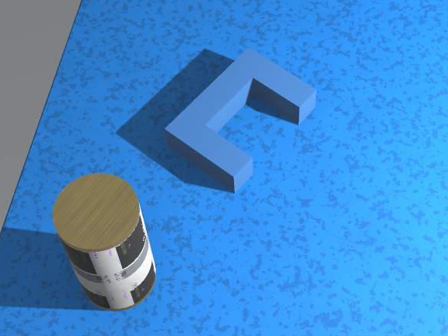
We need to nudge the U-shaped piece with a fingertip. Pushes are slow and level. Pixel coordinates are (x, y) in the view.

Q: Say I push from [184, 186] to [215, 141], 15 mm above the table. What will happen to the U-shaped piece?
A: It slides along with almost no turn.
